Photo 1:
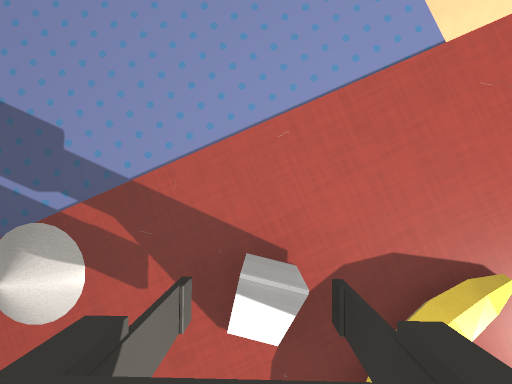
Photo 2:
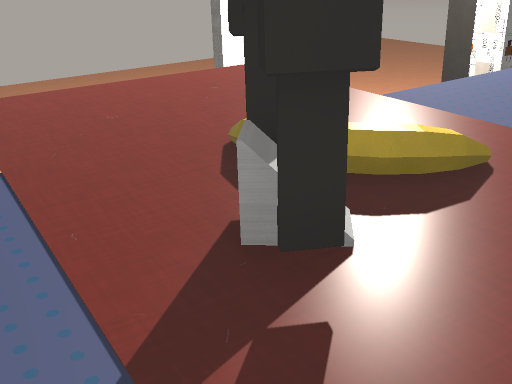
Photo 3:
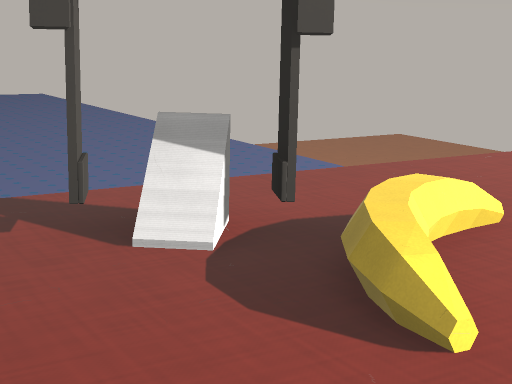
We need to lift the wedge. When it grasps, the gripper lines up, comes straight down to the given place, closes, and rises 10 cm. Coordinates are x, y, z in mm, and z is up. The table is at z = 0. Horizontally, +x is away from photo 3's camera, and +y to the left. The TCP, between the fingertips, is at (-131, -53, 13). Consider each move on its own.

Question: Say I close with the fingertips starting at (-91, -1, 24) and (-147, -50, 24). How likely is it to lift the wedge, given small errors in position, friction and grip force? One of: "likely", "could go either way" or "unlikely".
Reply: unlikely

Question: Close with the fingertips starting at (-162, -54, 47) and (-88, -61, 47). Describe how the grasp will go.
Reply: The fingers miss it, and close on air.

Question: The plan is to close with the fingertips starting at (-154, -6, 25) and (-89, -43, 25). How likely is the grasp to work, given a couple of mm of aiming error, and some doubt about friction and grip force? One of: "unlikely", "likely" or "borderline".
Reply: unlikely
